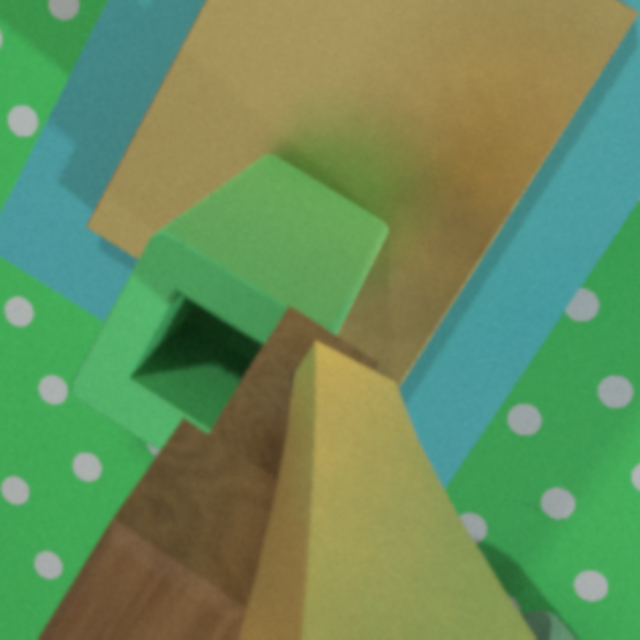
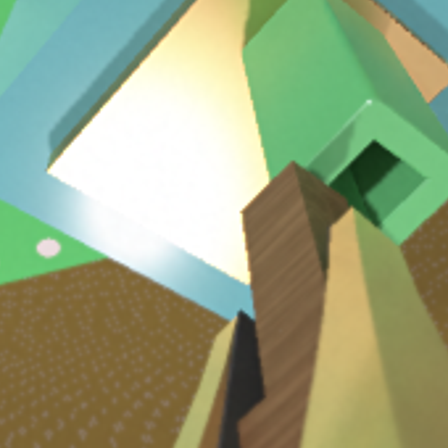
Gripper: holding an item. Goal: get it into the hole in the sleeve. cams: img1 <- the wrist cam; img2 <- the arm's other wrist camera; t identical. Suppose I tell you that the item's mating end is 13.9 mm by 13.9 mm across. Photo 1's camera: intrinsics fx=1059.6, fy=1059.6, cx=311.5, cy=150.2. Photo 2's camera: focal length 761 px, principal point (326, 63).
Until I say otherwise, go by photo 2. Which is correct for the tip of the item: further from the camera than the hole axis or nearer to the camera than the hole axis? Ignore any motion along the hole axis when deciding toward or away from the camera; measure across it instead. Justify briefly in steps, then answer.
Photo 2: tip at (293, 202), hole at (375, 187)
Photo 1: tip at (308, 372), hole at (196, 365)
Let g be the gap along the axis, d the offset away from photo 2's camera, and s the offset to the right in photo 2
s ≈ -15.6 mm
In photo 2 it looks -3.5 mm out along the axis: 0.62 g + 0.78 d + 0.07 s = -3.5
In photo 1 it looks 12.1 mm across the axis (right is positive): -0.92 d - 0.38 s = 12.1
Solving: g = 4.6 mm, d = -6.7 mm
Answer: nearer
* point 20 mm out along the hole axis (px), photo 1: (149, 423)
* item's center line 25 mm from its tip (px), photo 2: (316, 296)
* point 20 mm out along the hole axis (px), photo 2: (404, 255)
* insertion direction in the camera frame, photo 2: [-0.19, -0.44, 0.88]
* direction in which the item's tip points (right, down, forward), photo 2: [-0.18, -0.43, 0.89]
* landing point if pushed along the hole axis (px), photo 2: (289, 188)
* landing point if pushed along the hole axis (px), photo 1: (314, 361)

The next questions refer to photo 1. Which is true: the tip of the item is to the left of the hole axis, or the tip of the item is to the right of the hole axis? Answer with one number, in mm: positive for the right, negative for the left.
16.8
